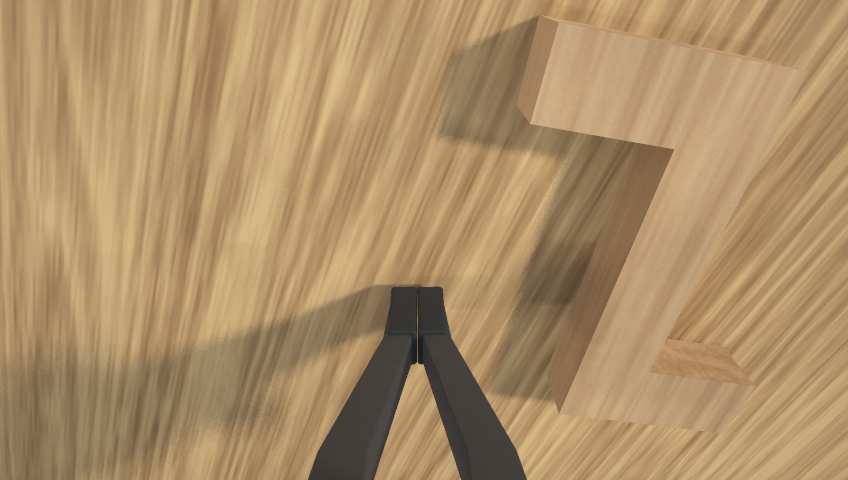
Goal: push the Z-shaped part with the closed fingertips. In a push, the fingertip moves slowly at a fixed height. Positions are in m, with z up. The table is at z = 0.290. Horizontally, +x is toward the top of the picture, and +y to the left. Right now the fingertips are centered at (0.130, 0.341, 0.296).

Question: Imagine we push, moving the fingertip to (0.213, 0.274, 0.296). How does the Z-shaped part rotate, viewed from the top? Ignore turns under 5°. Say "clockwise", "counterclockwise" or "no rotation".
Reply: clockwise
